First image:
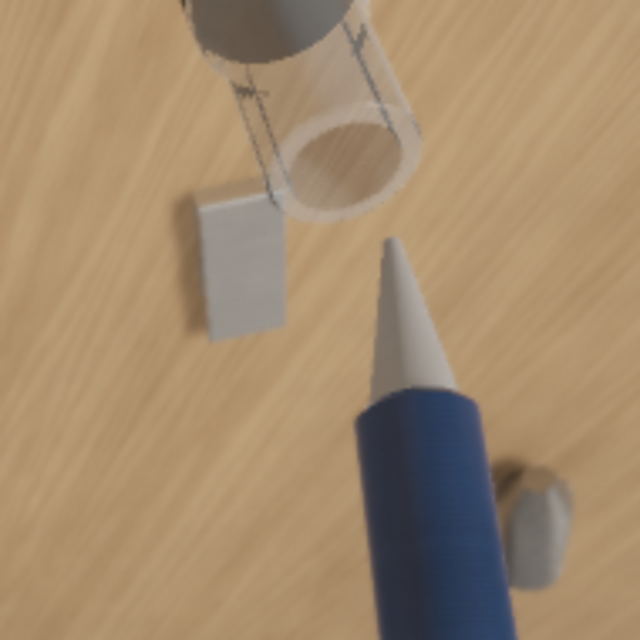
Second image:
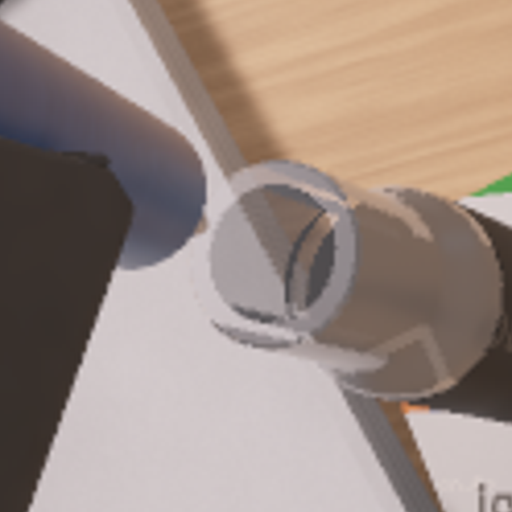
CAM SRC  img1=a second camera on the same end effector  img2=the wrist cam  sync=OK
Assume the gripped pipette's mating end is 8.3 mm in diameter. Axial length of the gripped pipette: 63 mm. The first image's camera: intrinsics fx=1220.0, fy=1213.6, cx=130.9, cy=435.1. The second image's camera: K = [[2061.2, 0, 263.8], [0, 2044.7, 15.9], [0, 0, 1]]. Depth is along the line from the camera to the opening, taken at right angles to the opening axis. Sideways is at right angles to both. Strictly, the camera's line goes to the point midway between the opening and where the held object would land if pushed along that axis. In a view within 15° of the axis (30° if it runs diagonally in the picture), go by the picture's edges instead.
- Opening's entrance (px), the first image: (344,167)
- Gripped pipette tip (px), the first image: (391,241)
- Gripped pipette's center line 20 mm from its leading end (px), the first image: (418,433)
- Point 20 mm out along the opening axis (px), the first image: (406,319)
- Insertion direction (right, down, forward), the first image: [-0.18, -0.81, 0.55]
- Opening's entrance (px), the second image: (271,252)
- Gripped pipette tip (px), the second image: (198,224)
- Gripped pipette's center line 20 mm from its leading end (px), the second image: (126,189)
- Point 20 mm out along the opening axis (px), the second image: (156,216)
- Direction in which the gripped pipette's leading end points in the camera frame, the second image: [0.22, 0.22, 0.95]
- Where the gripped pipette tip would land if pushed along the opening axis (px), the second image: (259,243)
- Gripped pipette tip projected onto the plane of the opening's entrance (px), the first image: (358,162)
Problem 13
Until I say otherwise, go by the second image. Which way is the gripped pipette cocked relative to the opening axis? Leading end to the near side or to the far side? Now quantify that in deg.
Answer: 13.0° to the far side
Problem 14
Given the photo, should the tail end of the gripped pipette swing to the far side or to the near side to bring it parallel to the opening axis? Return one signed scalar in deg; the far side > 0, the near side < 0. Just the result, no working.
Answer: 13.0
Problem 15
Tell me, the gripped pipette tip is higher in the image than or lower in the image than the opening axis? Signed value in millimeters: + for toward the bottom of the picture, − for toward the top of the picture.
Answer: -0.4
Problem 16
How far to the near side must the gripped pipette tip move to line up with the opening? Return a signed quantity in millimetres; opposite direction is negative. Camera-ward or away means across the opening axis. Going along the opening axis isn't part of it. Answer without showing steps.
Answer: 1.4
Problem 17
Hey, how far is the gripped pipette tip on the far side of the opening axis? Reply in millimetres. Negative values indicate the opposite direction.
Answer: 1.4
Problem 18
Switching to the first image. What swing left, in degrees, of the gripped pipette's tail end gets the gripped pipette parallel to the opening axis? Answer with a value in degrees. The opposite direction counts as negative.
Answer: -11.9
